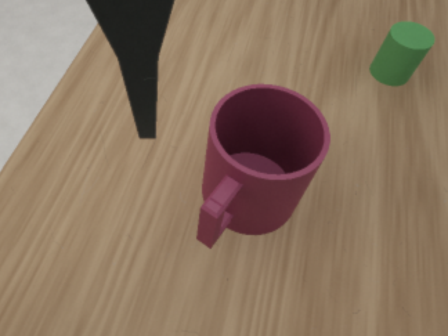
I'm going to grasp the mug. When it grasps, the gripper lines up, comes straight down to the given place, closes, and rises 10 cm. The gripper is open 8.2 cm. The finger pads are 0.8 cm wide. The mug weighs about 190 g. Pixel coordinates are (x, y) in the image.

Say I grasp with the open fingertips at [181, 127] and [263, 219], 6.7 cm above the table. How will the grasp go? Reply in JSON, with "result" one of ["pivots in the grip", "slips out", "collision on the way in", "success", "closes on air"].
{"result": "success"}
